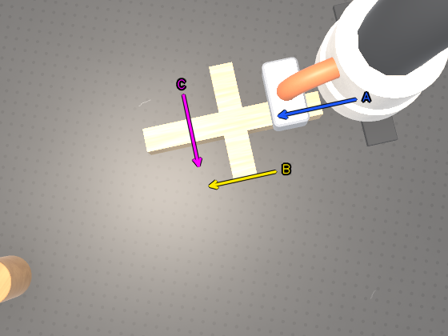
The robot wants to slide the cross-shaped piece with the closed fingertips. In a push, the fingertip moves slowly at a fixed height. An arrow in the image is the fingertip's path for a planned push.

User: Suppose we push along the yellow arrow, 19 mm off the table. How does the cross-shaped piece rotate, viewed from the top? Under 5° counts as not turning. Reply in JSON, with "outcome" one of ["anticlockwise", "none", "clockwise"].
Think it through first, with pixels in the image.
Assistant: The push goes from [275, 171] to [210, 185].
In the image, it goes mostly left.
The center of mass is at [233, 123].
The push's line passes below the center of mass.
Pushing left, below the center of mass, turns it clockwise.
Answer: {"outcome": "clockwise"}
